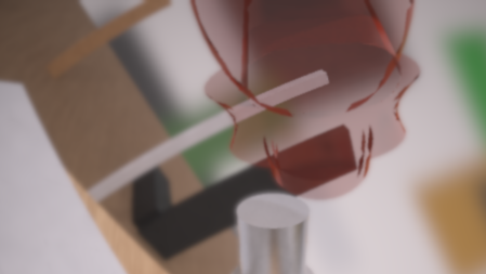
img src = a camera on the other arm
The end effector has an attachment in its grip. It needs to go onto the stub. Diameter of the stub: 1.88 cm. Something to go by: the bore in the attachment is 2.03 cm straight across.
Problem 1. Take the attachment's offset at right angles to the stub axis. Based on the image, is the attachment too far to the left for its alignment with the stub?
No
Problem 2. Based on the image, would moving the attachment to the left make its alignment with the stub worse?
No
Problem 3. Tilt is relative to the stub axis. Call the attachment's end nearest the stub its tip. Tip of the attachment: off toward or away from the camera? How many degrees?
Away, 34°
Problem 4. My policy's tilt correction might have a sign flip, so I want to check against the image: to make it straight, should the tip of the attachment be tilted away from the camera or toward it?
The tip should be tilted toward the camera.
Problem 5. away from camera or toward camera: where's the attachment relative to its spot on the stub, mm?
toward camera, 1.1 mm
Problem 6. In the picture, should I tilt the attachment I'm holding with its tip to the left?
Yes
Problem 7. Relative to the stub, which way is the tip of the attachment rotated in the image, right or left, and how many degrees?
Right, 7 degrees
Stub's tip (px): (273, 209)
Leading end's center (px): (319, 157)
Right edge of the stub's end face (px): (309, 210)
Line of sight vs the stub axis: 61°
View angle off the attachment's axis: 36°
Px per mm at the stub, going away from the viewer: 1.9
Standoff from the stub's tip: 14.9 mm
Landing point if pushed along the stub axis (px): (315, 213)
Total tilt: 34°
